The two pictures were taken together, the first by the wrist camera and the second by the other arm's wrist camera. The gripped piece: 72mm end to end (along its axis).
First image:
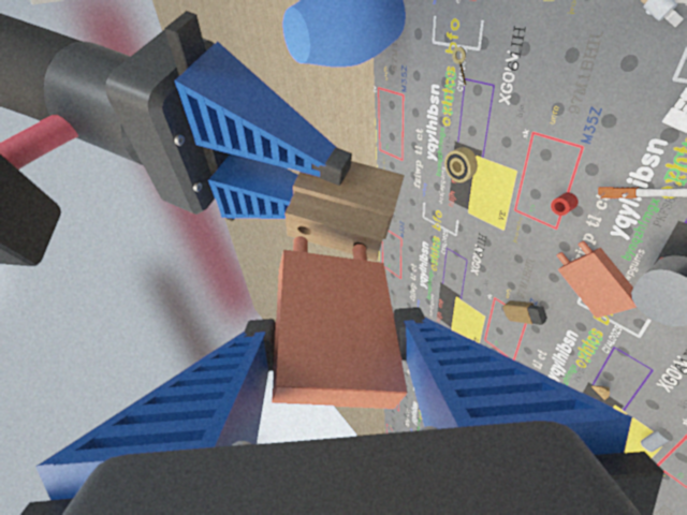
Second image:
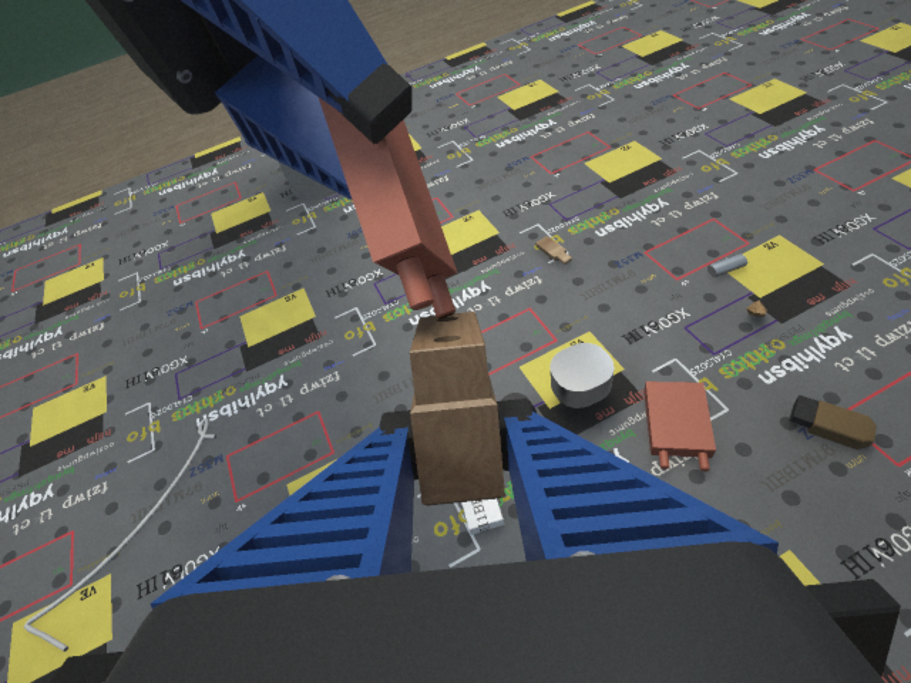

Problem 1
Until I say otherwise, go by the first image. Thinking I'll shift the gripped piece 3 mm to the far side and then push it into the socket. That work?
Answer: No. Tilt the gripped piece's tail end 17 degrees left and 17 degrees to the far side, pivoting on its tip. Roll it 9 degrees counterclockwise, as seen from its tail end. Then make that move, and slide it straight in.
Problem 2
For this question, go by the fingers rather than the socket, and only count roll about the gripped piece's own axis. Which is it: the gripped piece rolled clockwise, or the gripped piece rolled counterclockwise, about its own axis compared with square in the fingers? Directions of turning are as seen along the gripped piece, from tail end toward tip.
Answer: clockwise
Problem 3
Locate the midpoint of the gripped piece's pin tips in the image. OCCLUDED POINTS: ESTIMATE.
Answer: [330, 244]
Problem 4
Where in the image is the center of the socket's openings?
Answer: [332, 238]
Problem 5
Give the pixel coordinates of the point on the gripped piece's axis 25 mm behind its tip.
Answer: [332, 287]
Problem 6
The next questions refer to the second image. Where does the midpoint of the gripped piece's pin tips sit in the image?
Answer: [436, 311]
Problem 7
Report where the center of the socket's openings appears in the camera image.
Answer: [447, 328]
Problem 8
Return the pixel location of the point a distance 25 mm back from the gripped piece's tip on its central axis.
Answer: [408, 230]
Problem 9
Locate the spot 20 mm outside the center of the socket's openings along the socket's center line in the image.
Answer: [439, 257]
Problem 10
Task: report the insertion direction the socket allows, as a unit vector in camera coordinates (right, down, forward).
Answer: [0.10, 0.97, 0.23]
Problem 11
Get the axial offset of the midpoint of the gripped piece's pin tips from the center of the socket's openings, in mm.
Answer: 5
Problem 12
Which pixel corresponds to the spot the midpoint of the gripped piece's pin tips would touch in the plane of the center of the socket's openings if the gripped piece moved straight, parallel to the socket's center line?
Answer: [437, 328]
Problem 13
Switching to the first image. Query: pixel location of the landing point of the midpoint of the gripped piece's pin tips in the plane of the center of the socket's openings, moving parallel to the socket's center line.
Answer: [333, 235]
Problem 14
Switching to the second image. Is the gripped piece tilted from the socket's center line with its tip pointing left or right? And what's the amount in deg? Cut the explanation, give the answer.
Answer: 13 degrees right
